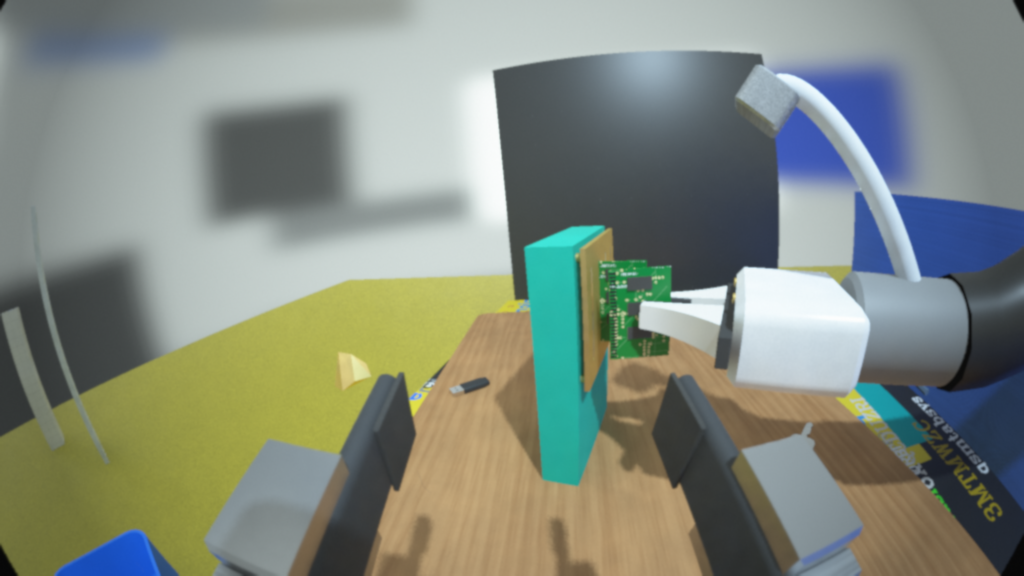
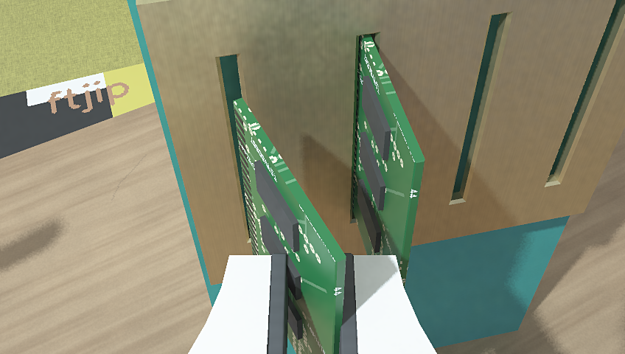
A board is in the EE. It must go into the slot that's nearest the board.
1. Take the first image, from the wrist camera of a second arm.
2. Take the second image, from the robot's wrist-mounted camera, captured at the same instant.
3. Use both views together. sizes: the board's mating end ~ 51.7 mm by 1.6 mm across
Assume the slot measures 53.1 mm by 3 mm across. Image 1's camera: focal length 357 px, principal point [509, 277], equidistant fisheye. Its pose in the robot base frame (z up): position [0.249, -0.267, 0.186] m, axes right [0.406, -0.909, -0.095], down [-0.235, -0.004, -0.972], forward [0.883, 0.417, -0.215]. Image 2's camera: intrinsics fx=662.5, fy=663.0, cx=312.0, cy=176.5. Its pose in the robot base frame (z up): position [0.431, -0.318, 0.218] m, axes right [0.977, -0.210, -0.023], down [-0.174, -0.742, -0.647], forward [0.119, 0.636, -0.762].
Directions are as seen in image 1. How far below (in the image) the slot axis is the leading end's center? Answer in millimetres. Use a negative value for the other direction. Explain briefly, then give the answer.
Leading end at [609, 316], slot at [593, 315]
Gap along the axis ≈ 9.5 mm
Pushed straight in, it lands at [592, 315]
Its miss has a component of 0.6 px down in the image
Scale that way ≈ 1.8 px/mm
Offset = 0.6 / 1.8 = 0.3 mm
Final answer: 0.3
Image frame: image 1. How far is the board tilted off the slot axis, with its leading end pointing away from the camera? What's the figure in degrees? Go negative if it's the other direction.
-14
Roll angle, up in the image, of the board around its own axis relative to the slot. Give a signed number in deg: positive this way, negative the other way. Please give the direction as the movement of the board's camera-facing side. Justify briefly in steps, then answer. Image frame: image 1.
Across its leading end, its midline runs from [608, 271] to [610, 358]
Matched to the slot, that would run from [608, 271] to [610, 357]
So it's rolled about 1° up in the image
Final answer: 1
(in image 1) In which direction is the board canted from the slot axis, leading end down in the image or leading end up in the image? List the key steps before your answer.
Leading end at [609, 316]
10 mm back along its center line: [627, 315]
If it were straight, that would be at [627, 316]
The difference has a component of 1.7 px up in the image
At about 1.83 px/mm, that's 1.7 / 1.83 = 0.9 mm
Its back end leans asin(0.9 / 10) = 5° that way, so its leading end points down in the image
Final answer: Down
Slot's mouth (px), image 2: [244, 162]
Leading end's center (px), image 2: [249, 200]
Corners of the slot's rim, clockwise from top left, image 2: [219, 59], [237, 57], [262, 238], [249, 240]
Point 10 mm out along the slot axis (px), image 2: [252, 201]
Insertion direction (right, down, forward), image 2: [-0.21, -0.74, 0.64]
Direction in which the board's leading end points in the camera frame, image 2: [-0.45, -0.67, 0.59]
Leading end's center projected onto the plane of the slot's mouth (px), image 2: [242, 163]
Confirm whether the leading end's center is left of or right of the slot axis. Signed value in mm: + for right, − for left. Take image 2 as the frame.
-0.4
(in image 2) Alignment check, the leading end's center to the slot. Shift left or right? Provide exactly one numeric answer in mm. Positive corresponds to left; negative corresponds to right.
-0.4
